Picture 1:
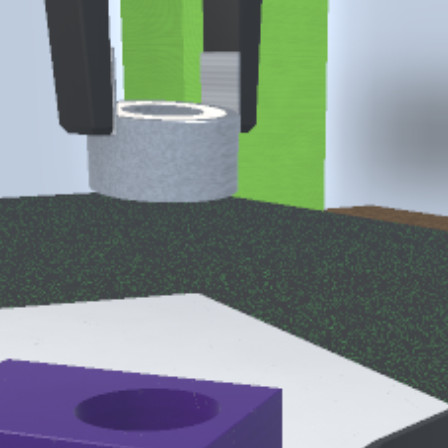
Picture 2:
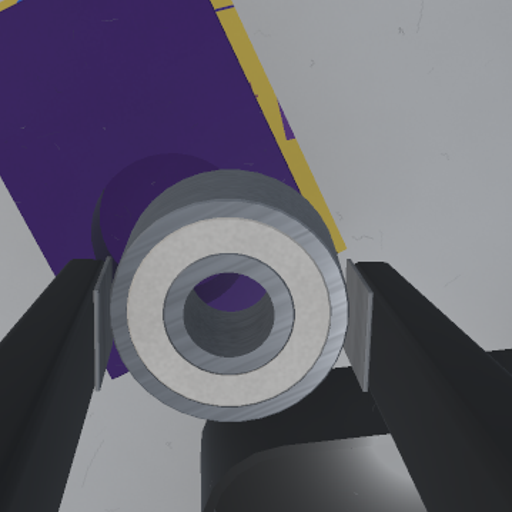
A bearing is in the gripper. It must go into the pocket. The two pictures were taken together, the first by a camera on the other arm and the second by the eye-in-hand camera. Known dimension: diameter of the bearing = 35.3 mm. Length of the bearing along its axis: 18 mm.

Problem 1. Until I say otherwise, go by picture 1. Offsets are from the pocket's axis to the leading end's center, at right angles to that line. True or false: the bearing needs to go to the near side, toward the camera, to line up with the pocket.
True
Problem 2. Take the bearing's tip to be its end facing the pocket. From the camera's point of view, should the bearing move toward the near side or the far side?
Toward the near side.
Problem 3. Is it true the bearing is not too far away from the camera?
No
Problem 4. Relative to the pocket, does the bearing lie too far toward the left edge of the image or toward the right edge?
It lies too far toward the right edge.
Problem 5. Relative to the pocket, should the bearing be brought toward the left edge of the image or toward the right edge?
It should be brought toward the left edge.
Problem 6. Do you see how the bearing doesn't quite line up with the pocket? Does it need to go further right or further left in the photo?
It needs to go further left.
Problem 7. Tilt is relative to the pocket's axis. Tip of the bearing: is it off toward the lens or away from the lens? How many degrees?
Away from the lens, 6°
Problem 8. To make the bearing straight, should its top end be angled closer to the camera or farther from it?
It should be angled farther from the camera.
